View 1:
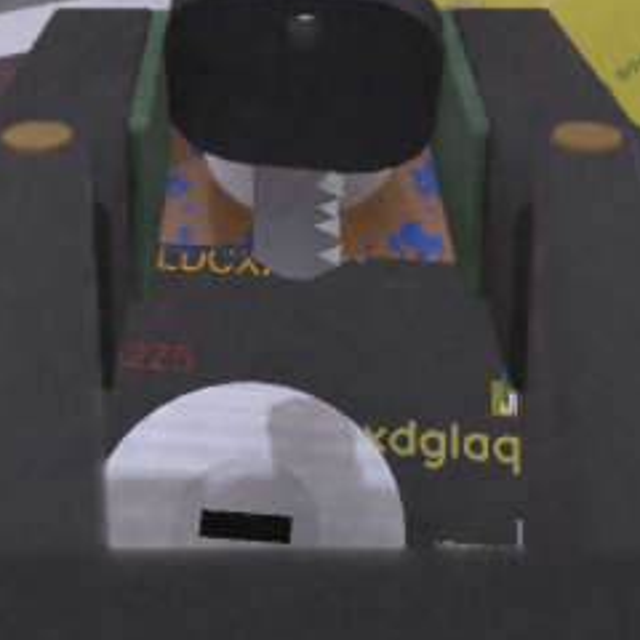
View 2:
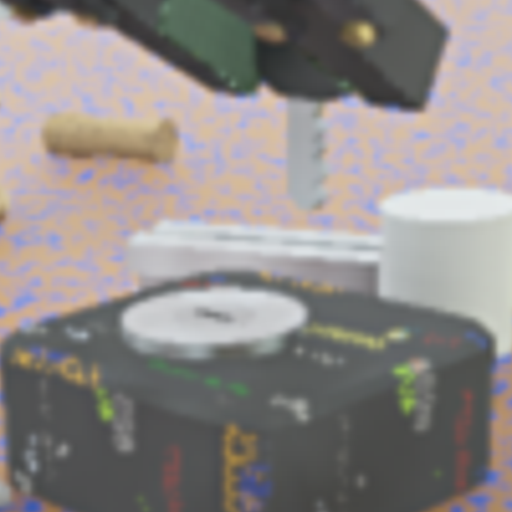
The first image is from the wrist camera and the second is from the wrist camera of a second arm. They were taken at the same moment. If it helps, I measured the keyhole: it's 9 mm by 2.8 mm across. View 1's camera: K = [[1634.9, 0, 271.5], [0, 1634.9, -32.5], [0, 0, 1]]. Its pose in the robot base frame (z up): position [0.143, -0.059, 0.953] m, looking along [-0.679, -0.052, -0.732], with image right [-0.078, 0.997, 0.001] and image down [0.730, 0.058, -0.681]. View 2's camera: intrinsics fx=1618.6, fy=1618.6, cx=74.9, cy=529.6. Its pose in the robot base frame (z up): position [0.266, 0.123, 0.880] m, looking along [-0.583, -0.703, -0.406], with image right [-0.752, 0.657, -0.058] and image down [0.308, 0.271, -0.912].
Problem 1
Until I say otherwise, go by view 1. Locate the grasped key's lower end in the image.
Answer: (297, 268)
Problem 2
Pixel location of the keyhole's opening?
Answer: (245, 526)
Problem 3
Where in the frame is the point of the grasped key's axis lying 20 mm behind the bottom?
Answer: (300, 146)
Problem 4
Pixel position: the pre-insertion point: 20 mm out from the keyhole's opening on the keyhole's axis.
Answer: (243, 429)
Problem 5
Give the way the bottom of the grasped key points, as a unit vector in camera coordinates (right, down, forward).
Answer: [-0.01, 0.69, 0.73]
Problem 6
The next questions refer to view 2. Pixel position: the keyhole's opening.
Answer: (213, 315)
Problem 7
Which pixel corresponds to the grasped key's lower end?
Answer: (308, 209)
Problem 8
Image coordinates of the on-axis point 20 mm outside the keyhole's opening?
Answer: (211, 199)
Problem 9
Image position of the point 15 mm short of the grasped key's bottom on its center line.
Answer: (309, 122)
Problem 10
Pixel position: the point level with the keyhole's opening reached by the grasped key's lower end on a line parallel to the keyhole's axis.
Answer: (308, 292)
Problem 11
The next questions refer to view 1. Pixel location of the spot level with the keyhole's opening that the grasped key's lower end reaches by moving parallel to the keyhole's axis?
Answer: (295, 344)
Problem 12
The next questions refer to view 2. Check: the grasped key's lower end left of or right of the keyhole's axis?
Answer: right
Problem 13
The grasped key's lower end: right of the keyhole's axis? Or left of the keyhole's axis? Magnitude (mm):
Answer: right, 16 mm
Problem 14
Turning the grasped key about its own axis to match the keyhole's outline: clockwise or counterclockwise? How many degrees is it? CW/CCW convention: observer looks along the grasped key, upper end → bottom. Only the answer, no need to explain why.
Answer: counterclockwise, 1°
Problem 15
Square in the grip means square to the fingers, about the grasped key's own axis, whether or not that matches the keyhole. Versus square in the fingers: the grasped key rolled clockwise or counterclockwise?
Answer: clockwise
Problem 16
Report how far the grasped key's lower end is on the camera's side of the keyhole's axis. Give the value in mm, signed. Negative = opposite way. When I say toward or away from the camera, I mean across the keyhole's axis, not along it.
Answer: -13
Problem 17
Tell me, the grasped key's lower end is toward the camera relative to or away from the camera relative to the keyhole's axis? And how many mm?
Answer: away, 13 mm
